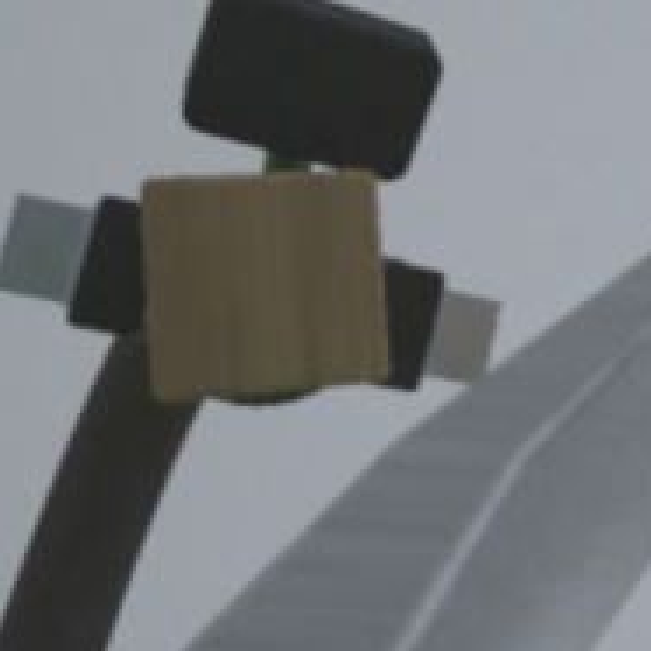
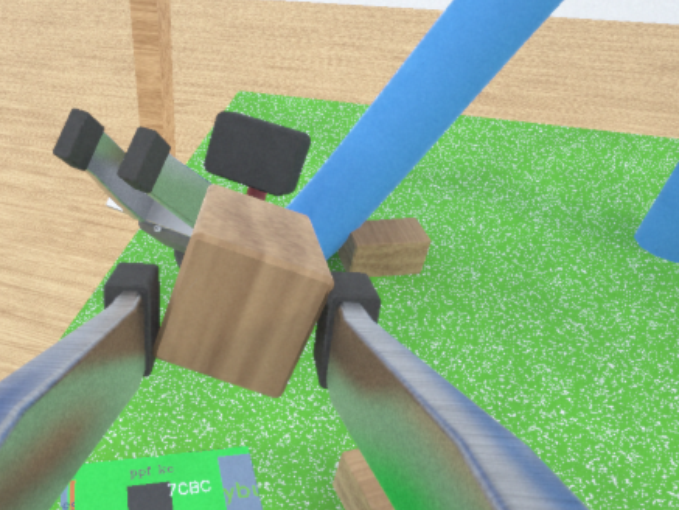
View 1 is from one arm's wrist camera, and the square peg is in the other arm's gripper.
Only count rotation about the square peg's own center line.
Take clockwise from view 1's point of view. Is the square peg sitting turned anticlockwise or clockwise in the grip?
anticlockwise
